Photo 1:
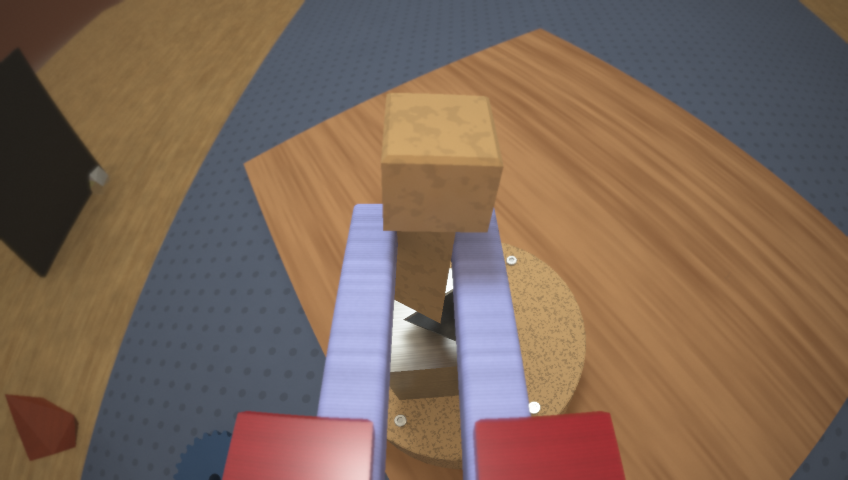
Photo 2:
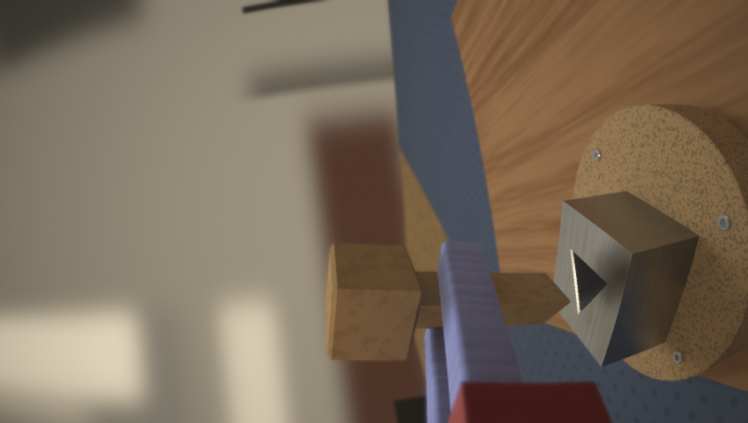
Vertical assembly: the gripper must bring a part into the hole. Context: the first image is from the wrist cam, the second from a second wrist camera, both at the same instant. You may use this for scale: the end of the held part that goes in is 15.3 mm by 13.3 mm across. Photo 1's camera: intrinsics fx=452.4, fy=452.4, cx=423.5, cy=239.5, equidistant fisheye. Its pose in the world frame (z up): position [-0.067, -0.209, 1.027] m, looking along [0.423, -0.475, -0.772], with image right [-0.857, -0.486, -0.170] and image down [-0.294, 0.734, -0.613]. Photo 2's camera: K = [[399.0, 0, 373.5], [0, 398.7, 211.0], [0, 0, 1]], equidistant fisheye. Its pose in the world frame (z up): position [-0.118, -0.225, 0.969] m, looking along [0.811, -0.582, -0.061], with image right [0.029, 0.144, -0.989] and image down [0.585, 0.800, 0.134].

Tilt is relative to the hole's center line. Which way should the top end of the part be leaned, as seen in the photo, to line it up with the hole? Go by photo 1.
Left
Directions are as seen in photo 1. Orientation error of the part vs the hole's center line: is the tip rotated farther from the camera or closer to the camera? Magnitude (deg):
4° farther
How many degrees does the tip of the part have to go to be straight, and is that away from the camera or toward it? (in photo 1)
4°, toward the camera
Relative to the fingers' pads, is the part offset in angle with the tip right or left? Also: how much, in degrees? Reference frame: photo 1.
3° left
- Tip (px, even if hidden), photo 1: (423, 301)
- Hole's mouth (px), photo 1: (440, 315)
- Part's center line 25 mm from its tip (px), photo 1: (428, 250)
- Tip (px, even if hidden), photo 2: (555, 299)
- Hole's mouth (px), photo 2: (584, 282)
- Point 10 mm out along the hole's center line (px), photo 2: (555, 289)
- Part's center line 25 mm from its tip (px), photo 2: (478, 301)
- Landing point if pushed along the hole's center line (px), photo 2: (582, 292)
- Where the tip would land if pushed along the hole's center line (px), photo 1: (429, 316)
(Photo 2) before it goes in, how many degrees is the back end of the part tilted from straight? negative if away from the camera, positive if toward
+9°
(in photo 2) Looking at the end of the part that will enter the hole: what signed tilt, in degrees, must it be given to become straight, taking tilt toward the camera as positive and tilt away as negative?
9°
